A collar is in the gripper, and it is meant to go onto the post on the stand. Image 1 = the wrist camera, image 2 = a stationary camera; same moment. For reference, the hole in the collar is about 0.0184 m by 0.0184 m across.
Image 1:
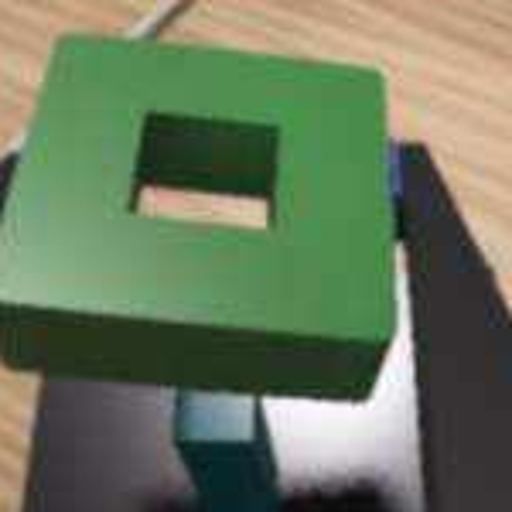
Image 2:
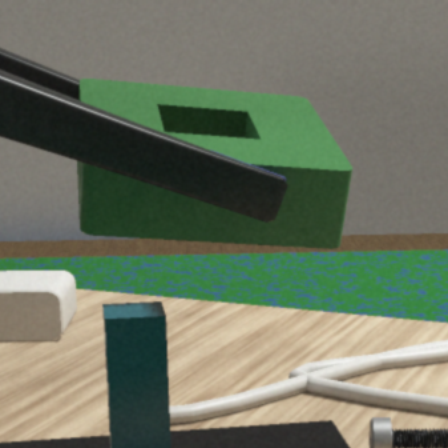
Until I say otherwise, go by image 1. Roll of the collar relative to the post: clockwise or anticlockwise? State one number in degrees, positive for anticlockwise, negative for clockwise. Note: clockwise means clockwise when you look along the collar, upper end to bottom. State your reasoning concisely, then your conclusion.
Across its bottom, its midline runs from (30, 223) to (369, 260)
Matched to the post, that would run from (30, 223) to (369, 260)
So it's rolled about 0°
Answer: 0
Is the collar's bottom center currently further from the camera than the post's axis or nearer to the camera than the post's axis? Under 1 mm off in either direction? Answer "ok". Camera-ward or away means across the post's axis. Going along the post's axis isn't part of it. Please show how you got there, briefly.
Image 1: bottom at (199, 242), post at (213, 404)
Image 2: bottom at (200, 196), post at (133, 309)
Let g be the gap along the axis, d the offset away from image 1's camera, and s the offset to the right in image 1
s ≈ 4.8 mm
In image 1 it looks 22.0 mm out along the axis: 0.44 g + 0.9 d - 0.03 s = 22.0
In image 2 it looks 22.2 mm out along the axis: 0.97 g + 0.09 d - 0.23 s = 22.2
Solving: g = 22.8 mm, d = 13.5 mm
Answer: Further
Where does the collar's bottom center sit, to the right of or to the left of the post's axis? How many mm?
4.8 mm right
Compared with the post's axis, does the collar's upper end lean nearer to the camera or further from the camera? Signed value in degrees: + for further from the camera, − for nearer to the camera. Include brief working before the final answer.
Bottom at (199, 242)
10 mm back along its center line: (204, 195)
If it were straight, that would be at (188, 200)
The difference has a component of 1.7 px further from the camera
At about 5.95 px/mm, that's 1.7 / 5.95 = 0.3 mm
Its upper end leans asin(0.3 / 10) = 2° that way, so its bottom points nearer to the camera
Answer: 2
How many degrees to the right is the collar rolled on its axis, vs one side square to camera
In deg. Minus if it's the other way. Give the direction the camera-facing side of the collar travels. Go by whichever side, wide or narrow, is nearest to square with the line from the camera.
-1
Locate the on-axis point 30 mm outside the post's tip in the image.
(180, 304)
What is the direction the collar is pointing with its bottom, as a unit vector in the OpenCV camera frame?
[-0.20, 0.66, 0.73]
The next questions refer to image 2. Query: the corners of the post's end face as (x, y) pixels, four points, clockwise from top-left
(102, 304), (161, 301), (166, 315), (104, 318)
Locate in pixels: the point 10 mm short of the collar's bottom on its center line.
(205, 148)
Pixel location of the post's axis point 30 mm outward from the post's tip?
(127, 162)
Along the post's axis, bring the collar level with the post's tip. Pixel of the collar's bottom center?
(203, 306)
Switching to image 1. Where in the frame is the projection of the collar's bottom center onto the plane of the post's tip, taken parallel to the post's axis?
(220, 322)
